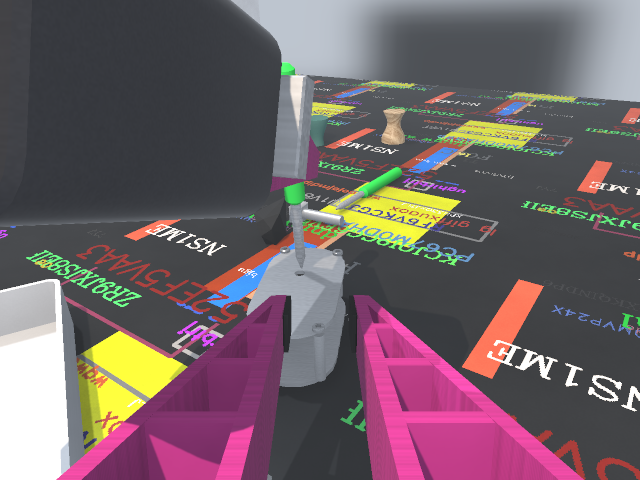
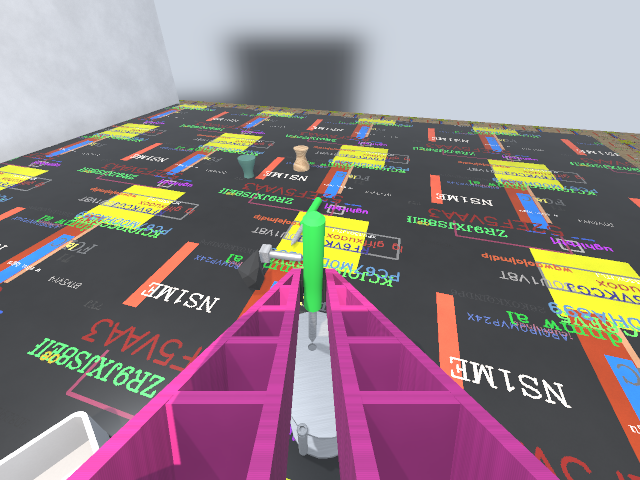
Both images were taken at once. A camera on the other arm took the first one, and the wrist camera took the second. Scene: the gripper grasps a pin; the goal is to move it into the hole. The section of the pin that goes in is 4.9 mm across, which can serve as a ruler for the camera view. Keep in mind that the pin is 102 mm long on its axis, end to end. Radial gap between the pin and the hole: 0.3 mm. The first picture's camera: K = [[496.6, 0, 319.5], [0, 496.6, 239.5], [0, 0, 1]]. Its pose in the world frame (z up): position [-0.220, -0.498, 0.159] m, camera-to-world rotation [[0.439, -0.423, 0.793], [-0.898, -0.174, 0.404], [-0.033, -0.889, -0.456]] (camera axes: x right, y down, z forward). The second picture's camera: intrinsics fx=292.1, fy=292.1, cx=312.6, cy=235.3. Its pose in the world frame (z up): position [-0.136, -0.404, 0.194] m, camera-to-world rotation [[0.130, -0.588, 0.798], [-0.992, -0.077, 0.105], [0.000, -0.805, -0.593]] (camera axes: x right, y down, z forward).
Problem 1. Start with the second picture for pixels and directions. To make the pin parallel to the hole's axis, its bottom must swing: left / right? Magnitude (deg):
right, 0.5°
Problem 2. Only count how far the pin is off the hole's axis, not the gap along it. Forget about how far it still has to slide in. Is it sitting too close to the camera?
No
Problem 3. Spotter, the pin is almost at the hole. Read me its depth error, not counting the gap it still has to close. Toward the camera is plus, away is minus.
-2.6 mm
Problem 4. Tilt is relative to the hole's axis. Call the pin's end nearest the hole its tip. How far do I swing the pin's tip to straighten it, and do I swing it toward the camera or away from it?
5.5°, toward the camera
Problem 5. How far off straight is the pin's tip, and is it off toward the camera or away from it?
5.5°, away from the camera
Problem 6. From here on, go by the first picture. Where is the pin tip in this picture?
[301, 268]
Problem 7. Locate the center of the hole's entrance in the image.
[299, 273]
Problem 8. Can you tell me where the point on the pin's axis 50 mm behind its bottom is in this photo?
[293, 179]
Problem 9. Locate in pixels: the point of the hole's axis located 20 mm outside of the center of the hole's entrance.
[297, 238]
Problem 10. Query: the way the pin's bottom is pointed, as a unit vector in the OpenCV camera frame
[0.06, 0.84, 0.54]
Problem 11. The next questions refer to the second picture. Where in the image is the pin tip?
[312, 342]
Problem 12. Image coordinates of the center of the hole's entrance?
[312, 347]
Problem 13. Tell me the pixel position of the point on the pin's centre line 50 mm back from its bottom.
[312, 293]
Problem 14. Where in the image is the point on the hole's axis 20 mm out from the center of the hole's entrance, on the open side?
[312, 327]
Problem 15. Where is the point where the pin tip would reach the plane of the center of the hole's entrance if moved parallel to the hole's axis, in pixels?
[312, 343]
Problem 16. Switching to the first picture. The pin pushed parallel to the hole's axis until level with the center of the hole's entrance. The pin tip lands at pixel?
[301, 270]
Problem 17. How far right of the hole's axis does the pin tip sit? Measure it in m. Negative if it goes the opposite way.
0.0010
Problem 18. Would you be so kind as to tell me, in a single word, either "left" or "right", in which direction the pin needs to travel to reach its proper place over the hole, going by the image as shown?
left
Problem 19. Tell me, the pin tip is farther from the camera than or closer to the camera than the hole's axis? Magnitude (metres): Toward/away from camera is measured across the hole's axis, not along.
farther, 0.0024 m
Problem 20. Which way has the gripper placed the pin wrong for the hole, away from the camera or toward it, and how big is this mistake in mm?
Away from the camera, 2.4 mm.
